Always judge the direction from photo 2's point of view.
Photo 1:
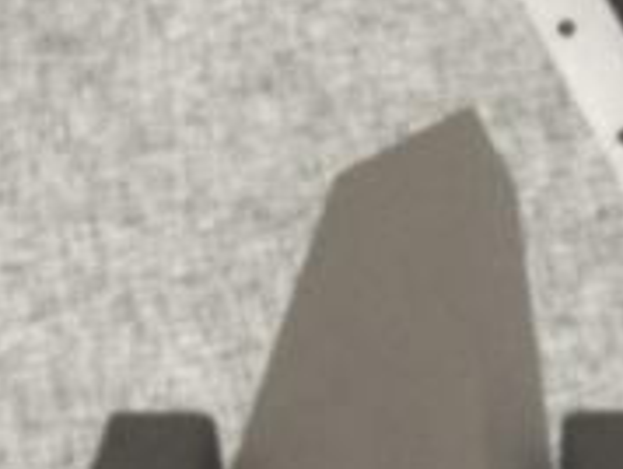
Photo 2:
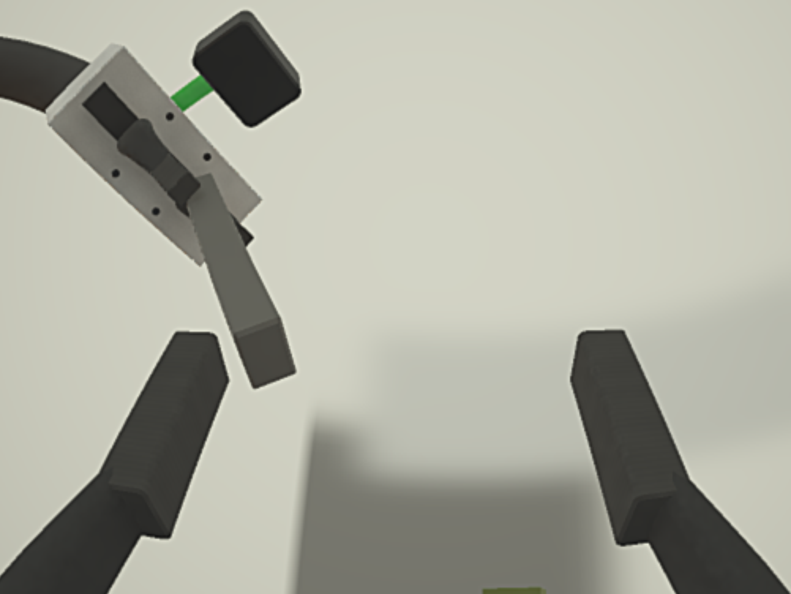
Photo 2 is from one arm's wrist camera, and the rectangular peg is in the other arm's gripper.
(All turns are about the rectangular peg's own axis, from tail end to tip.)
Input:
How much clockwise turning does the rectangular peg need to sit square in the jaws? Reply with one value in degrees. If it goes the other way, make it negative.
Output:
-27

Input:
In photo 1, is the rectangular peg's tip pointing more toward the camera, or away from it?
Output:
Away
